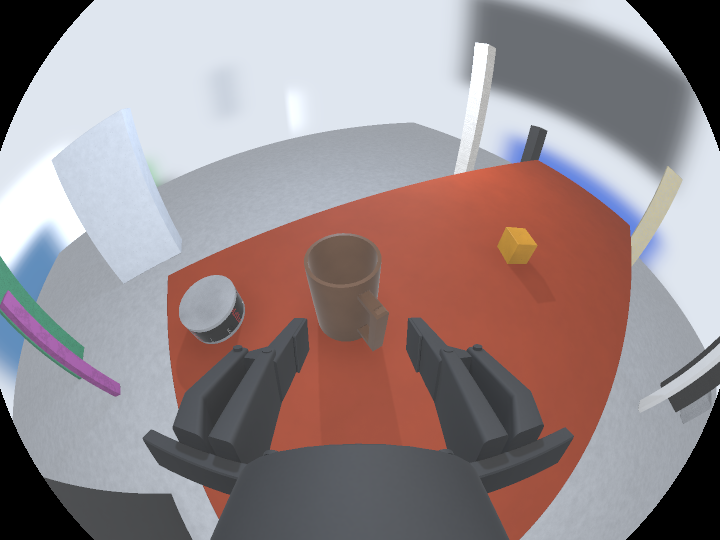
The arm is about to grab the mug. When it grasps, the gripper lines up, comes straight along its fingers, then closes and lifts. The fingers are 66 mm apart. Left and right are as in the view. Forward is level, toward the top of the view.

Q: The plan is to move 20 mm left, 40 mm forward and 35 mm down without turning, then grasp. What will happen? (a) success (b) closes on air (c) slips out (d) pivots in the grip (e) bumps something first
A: e

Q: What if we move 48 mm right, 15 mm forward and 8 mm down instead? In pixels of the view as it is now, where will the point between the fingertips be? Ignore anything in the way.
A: (423, 321)

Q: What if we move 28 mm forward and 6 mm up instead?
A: (357, 296)
